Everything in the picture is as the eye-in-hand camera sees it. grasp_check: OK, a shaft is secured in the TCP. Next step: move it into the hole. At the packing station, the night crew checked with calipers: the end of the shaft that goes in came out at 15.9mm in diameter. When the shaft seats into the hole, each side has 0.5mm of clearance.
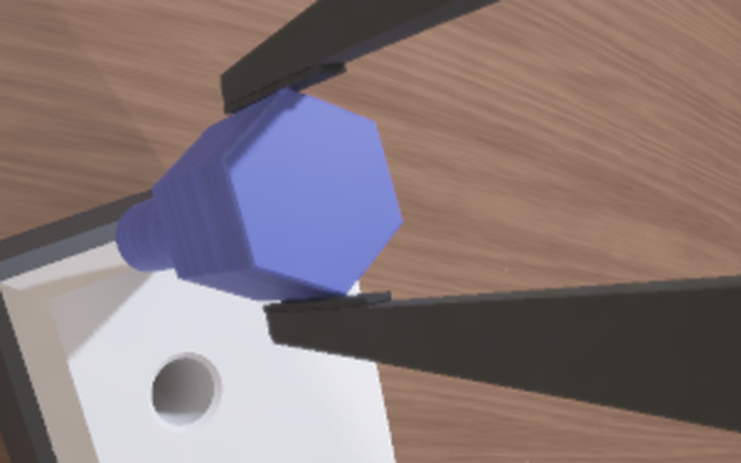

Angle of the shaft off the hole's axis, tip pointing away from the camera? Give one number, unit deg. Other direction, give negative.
4

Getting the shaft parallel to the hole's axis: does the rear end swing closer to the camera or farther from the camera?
farther

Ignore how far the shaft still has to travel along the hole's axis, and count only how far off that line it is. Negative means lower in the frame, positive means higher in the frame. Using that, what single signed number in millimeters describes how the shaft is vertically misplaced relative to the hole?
+32.5 mm

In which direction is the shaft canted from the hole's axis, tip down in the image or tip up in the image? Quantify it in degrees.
down, 6 deg

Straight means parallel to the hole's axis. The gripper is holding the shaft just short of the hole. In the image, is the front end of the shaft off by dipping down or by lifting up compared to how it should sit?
down

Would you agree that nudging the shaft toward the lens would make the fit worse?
Yes

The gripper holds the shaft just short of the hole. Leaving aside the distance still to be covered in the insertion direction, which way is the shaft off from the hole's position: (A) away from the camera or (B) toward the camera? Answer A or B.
B

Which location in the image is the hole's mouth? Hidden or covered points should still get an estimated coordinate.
[185, 393]

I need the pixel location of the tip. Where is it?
[148, 237]

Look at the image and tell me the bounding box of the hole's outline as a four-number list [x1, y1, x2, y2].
[153, 358, 216, 427]

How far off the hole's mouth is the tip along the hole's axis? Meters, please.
0.0045 m

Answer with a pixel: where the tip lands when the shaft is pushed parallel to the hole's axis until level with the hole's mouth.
[141, 237]
